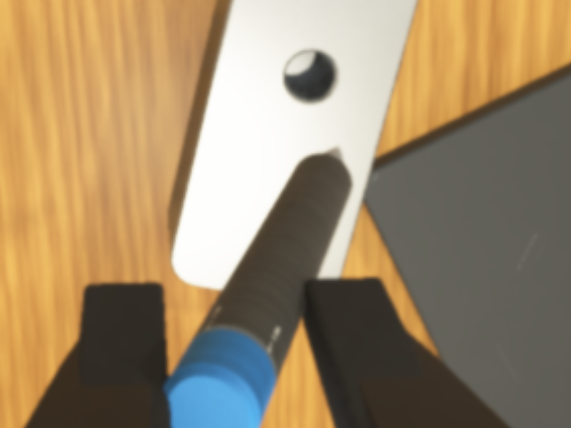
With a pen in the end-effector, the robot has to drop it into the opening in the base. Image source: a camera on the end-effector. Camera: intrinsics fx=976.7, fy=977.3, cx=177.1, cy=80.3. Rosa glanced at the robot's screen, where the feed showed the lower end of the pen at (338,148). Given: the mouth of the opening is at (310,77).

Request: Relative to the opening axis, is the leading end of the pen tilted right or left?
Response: right

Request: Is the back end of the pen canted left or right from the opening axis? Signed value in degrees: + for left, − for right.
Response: +20

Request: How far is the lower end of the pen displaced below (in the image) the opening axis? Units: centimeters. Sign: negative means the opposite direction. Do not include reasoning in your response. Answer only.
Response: +0.59

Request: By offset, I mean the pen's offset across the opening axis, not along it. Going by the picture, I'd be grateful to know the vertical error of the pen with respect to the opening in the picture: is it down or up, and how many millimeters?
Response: Down, 5.9 mm

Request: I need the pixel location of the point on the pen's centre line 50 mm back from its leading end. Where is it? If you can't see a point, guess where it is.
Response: (289,248)

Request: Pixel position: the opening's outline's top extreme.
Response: (311,52)

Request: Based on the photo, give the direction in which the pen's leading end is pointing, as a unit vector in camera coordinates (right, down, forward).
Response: [0.30, -0.23, 0.93]

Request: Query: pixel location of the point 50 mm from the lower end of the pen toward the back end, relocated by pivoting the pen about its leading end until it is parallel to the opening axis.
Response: (407,254)

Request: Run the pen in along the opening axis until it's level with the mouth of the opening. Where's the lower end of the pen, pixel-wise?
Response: (308,102)
